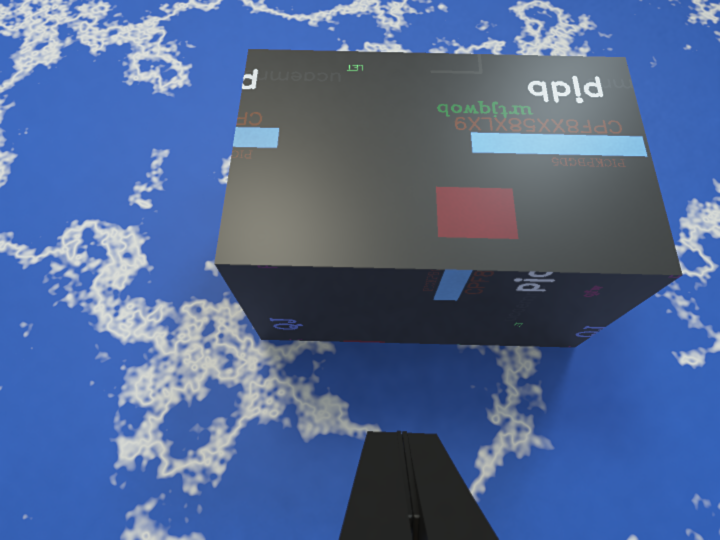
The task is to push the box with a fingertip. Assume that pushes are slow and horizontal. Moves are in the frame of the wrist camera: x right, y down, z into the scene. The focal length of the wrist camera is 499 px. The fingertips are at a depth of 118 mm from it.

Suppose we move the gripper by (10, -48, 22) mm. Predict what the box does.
It slides along with almost no turn.

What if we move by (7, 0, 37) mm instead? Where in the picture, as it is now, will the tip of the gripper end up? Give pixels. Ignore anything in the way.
(415, 404)

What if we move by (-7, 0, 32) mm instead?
(367, 410)

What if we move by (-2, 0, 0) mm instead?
(393, 444)

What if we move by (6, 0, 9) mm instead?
(423, 433)

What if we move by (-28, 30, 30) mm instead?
(296, 512)
